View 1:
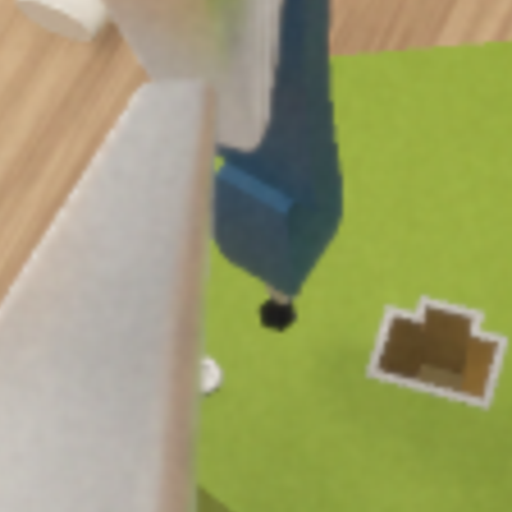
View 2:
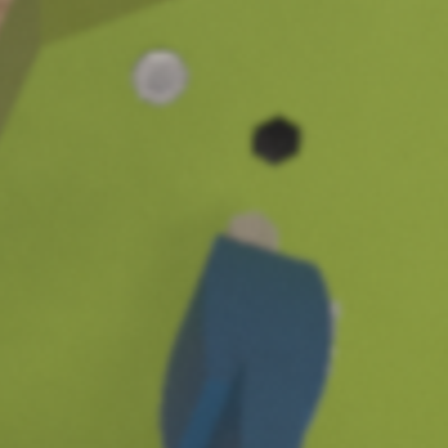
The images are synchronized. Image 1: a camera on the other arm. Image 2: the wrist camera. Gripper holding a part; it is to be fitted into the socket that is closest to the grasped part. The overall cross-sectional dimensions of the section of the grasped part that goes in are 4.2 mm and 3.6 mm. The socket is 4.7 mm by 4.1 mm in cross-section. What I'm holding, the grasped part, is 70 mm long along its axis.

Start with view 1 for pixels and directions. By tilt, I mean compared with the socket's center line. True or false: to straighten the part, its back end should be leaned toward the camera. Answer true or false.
false
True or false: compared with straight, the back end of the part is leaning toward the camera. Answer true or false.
true
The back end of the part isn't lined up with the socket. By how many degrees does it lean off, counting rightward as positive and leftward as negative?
-2°
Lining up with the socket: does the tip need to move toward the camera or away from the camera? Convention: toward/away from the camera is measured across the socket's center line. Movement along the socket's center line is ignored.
Away
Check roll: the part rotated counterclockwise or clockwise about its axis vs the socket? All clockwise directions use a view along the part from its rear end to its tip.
Clockwise
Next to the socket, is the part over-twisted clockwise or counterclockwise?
clockwise
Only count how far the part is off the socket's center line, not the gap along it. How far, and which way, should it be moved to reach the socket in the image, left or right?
0.9 mm left
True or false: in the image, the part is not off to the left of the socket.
True
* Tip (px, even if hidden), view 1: [284, 289]
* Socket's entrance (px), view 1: [277, 313]
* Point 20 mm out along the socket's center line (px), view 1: [274, 225]
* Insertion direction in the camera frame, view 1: [0.02, 0.53, 0.85]
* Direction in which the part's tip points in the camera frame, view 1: [0.05, 0.45, 0.89]
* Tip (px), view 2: [251, 229]
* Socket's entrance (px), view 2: [276, 140]
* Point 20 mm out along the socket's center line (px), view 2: [299, 256]
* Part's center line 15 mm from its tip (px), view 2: [247, 324]
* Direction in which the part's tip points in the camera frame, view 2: [0.11, -0.59, 0.80]
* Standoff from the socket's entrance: 12.1 mm
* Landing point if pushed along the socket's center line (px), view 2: [239, 161]
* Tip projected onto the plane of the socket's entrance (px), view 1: [286, 340]
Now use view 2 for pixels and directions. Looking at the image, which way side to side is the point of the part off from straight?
Right
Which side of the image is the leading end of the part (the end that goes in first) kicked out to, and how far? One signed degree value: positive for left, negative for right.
-5°
